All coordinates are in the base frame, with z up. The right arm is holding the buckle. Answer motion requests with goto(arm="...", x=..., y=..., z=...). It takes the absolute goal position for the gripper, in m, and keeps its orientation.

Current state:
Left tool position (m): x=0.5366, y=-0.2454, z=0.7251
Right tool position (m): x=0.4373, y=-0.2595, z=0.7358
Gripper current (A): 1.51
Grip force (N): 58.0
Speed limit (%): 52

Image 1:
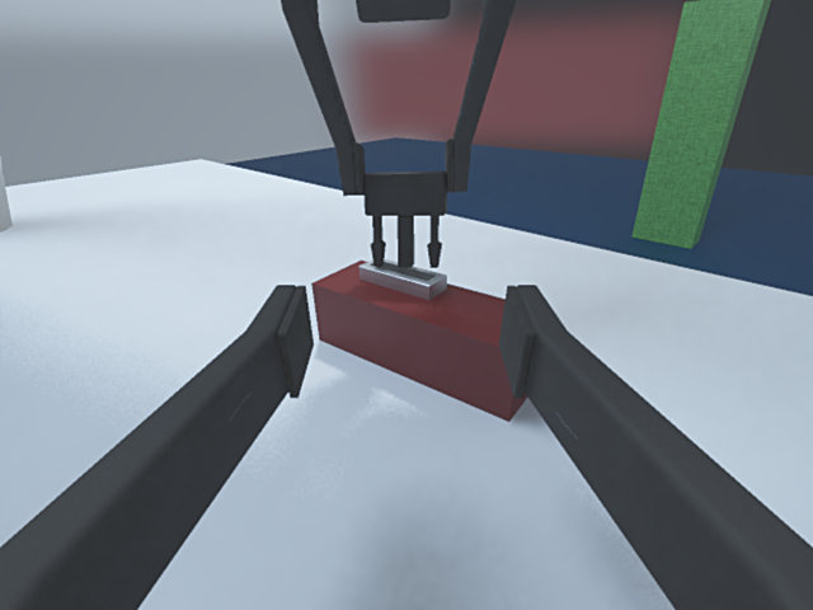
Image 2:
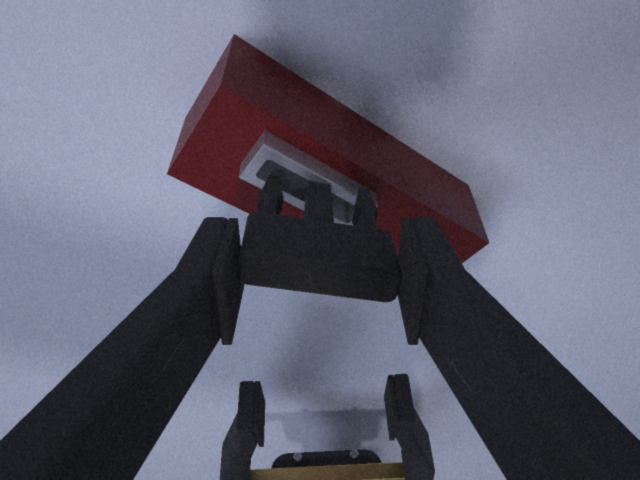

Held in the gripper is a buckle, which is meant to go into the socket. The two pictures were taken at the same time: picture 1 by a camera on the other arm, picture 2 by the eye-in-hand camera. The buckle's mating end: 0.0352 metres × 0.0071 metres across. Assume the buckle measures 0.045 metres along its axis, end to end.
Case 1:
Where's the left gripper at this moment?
x=0.5366, y=-0.2454, z=0.7251
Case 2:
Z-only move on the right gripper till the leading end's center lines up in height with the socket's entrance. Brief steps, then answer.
Now at x=0.4373, y=-0.2595, z=0.7358
Move by x=0.0000, y=0.0000, z=-0.0014
x: 0.4373 + 0.0000 = 0.4373
y: -0.2595 + 0.0000 = -0.2595
z: 0.7358 - 0.0014 = 0.7344
Answer: goto(arm="right", x=0.4373, y=-0.2595, z=0.7344)
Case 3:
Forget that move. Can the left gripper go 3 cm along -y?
goto(arm="left", x=0.5366, y=-0.2754, z=0.7251)
